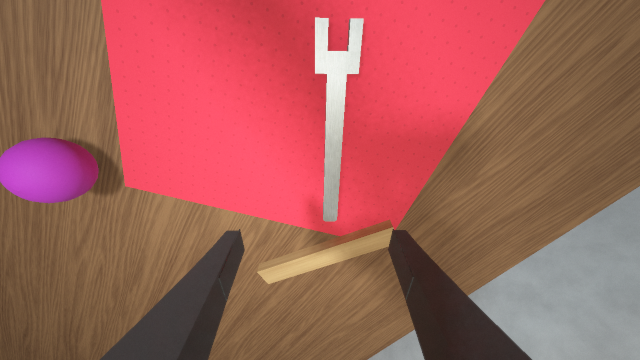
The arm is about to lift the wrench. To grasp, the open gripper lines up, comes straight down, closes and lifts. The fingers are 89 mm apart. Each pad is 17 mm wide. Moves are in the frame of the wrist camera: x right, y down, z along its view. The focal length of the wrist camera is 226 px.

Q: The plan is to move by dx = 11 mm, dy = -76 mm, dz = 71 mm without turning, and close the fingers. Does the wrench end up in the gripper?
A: No.

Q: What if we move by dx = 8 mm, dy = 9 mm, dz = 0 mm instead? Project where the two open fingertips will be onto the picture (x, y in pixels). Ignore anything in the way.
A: [255, 254] and [402, 253]

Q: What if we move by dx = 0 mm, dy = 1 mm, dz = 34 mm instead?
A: [258, 229] and [376, 229]

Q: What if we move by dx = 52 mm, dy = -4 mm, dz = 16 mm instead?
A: [328, 227] and [459, 227]

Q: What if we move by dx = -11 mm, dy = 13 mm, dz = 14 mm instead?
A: [232, 253] and [366, 253]

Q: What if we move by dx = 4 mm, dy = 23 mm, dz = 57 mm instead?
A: [270, 249] and [374, 248]

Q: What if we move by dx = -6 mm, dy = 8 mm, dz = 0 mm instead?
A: [232, 253] and [380, 253]

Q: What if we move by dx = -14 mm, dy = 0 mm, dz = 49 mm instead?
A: [246, 223] and [355, 223]

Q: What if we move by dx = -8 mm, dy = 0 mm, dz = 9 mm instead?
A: [235, 236] and [374, 235]
